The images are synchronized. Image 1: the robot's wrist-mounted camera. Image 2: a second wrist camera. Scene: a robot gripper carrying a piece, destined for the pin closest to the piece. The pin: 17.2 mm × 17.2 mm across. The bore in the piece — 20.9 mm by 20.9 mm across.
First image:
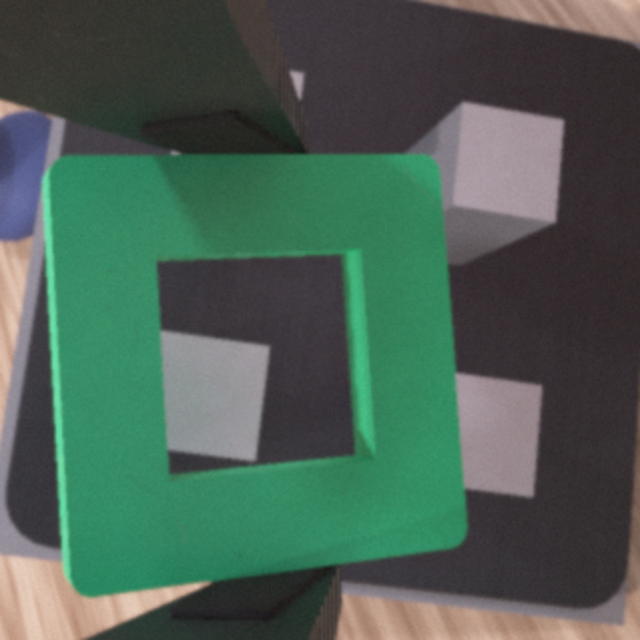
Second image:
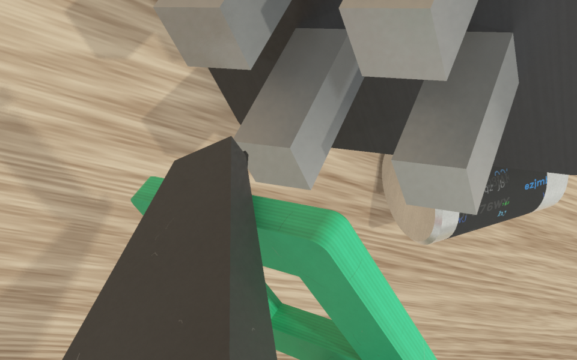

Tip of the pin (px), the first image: [205, 395]
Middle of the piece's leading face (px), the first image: [253, 360]
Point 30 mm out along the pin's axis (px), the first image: [233, 386]
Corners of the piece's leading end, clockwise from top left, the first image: [41, 165], [417, 162], [445, 538], [64, 589]
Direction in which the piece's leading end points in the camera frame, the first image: [-0.30, 0.07, 0.95]
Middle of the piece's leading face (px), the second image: [298, 278]
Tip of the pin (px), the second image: [393, 45]
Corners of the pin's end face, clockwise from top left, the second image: [338, 8], [430, 8], [446, 81], [362, 76]
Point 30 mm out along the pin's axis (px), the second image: [335, 172]
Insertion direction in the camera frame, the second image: [0.39, -0.78, 0.49]
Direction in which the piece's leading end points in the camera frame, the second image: [0.54, -0.73, 0.43]
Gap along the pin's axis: 49 mm
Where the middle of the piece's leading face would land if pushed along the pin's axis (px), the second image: [400, 51]
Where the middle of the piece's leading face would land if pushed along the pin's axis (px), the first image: [201, 383]

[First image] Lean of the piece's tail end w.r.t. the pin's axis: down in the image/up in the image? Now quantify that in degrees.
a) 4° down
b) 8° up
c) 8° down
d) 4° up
a

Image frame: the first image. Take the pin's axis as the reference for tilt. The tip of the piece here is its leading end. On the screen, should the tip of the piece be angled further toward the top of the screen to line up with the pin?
No

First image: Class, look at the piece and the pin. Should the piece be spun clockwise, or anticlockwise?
clockwise

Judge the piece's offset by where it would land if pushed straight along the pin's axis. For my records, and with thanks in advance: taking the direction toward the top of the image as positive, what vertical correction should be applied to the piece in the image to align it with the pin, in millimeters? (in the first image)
-2 mm

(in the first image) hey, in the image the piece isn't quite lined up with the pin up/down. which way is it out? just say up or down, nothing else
up

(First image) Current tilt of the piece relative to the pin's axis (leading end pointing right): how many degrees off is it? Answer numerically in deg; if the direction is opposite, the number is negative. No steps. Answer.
-9

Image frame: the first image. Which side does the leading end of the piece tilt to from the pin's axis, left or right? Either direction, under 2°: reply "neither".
Left

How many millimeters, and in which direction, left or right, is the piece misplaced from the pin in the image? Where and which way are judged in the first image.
1 mm, left

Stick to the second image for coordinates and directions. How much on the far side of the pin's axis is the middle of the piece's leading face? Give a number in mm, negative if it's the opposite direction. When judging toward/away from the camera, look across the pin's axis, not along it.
1

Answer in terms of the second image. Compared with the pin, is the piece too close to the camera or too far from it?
Too far

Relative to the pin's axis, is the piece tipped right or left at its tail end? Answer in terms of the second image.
Left

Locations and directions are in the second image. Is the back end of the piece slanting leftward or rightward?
It slants leftward.
